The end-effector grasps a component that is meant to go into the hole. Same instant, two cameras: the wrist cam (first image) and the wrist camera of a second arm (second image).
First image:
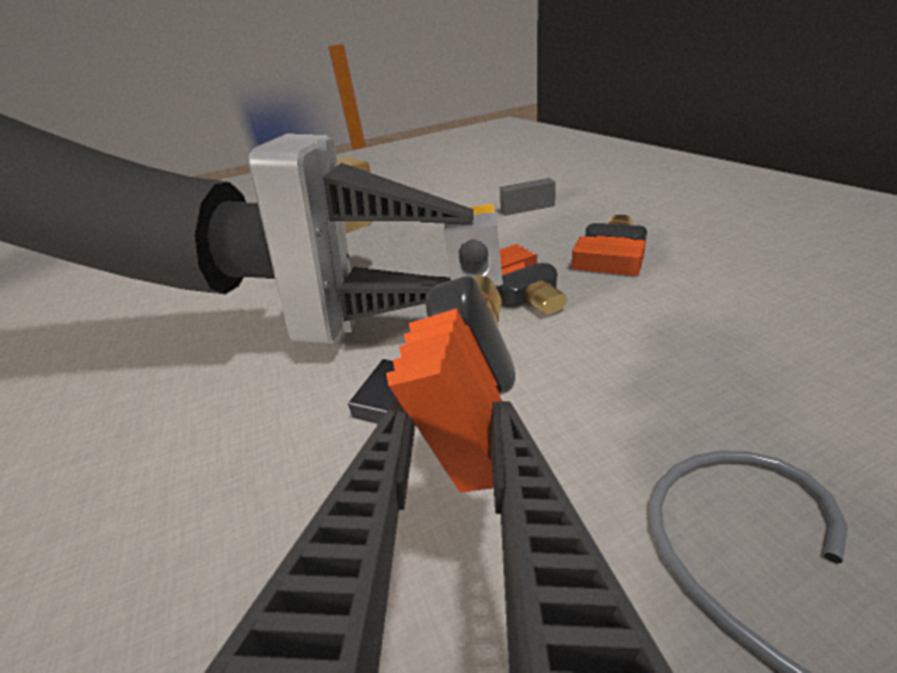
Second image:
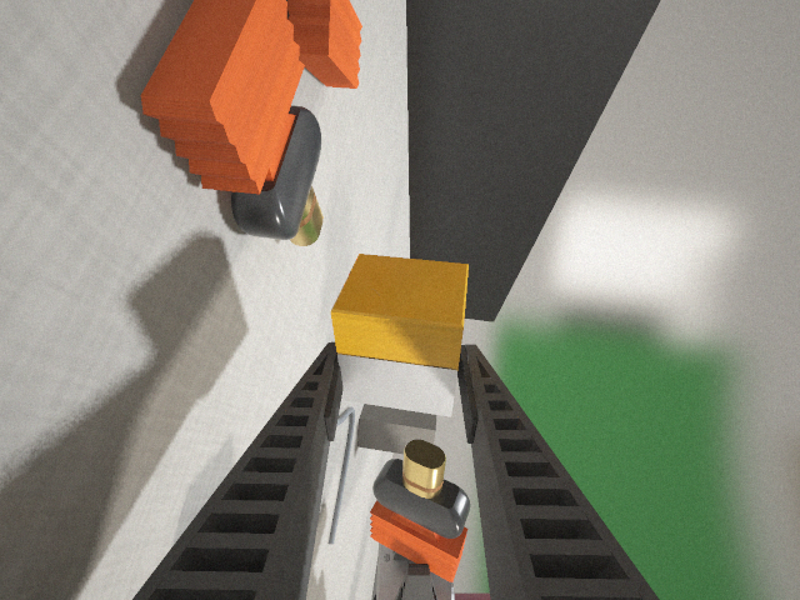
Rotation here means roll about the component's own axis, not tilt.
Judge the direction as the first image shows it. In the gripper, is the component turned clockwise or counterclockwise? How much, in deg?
Counterclockwise, 26°
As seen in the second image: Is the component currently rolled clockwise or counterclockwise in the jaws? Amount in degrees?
Clockwise, 26°
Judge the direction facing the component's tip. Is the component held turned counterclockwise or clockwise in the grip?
Clockwise
